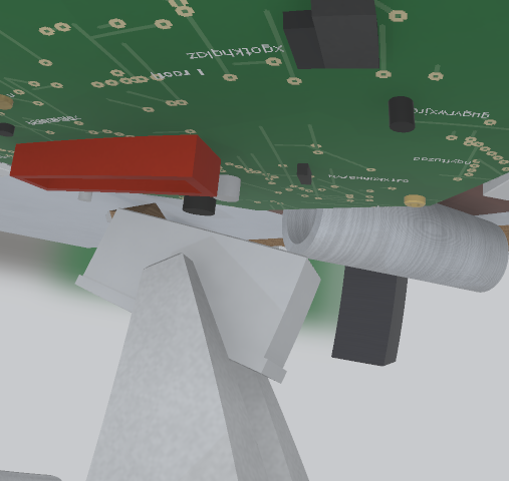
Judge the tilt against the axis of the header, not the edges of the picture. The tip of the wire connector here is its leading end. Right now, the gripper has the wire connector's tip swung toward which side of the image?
Right
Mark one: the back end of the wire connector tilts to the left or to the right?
left
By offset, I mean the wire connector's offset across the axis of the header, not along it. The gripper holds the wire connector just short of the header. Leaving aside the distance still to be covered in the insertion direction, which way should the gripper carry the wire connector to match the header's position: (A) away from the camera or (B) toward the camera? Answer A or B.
A
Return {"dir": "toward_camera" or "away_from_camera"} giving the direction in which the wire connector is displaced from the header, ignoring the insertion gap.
{"dir": "toward_camera"}
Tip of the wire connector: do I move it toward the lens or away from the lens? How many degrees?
Toward the lens, 4°
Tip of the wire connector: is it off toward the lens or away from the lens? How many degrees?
Away from the lens, 4°
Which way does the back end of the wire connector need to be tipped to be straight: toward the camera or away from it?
The back end needs to be tipped away from the camera.
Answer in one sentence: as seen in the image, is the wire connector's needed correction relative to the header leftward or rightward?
Its needed correction is leftward.
